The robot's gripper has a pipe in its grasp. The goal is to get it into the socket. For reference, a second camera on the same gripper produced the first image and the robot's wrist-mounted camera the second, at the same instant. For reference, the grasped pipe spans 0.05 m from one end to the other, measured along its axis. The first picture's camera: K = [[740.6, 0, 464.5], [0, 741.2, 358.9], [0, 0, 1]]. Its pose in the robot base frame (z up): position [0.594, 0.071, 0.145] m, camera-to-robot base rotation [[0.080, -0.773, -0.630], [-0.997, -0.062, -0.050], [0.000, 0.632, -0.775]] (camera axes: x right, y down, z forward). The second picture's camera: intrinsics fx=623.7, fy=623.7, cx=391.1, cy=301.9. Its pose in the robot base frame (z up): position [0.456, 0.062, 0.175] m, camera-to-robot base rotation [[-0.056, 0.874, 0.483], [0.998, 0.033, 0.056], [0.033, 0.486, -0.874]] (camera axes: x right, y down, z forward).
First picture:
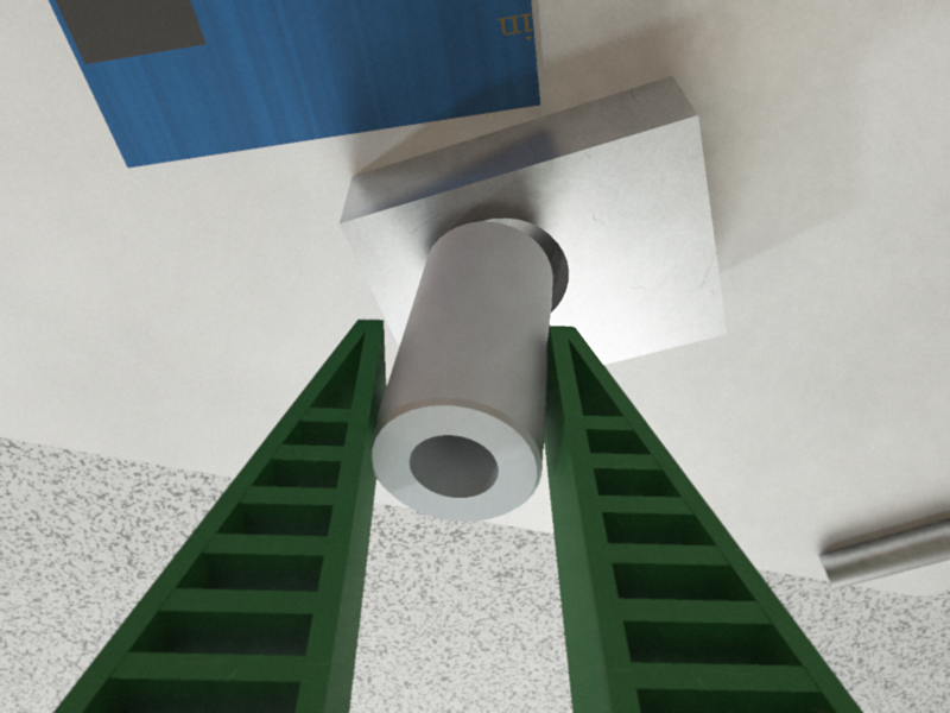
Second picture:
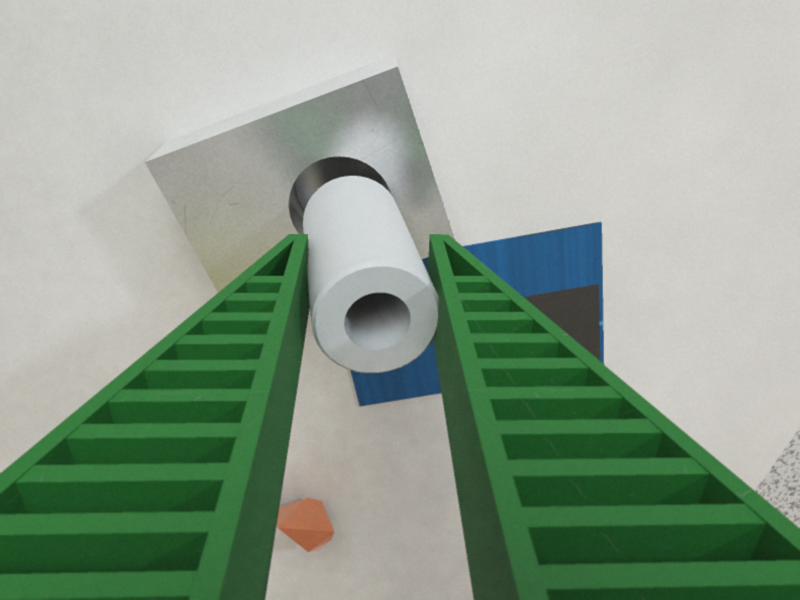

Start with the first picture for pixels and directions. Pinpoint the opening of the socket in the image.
(501, 279)
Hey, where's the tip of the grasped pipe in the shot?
(487, 279)
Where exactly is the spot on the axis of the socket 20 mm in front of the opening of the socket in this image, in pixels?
(505, 340)
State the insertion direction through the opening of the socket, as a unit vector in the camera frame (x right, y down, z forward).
[0.00, -0.63, 0.78]
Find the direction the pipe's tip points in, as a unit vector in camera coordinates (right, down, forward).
[0.12, -0.62, 0.78]
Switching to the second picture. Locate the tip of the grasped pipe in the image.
(351, 222)
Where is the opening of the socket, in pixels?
(340, 207)
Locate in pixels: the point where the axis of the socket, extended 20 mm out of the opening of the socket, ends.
(337, 237)
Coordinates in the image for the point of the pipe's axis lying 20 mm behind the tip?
(360, 255)
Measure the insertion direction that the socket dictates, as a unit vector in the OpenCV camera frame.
[-0.03, -0.49, 0.87]
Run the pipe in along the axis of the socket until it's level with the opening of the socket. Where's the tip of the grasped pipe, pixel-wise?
(352, 216)
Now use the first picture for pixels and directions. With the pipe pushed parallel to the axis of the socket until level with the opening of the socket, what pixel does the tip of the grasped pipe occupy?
(487, 268)
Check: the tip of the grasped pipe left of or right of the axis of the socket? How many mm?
2.6 mm left
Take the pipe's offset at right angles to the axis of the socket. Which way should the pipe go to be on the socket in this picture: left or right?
right
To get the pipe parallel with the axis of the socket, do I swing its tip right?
No
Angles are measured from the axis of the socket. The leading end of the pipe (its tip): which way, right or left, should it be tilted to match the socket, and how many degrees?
Left, 7°
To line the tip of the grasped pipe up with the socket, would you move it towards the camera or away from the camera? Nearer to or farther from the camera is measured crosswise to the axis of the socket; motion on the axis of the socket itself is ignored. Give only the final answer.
Away
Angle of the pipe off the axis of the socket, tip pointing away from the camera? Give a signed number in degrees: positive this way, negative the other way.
+1
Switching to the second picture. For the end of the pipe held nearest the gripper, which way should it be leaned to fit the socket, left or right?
left
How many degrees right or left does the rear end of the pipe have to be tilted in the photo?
7° left.
